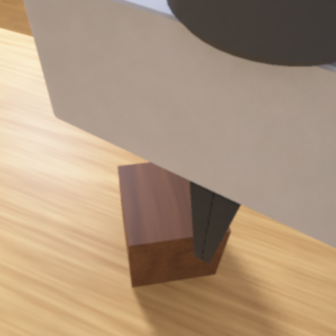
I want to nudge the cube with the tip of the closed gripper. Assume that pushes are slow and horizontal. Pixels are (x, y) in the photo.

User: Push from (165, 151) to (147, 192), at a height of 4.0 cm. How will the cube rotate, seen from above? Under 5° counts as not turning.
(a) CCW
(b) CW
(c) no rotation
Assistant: a
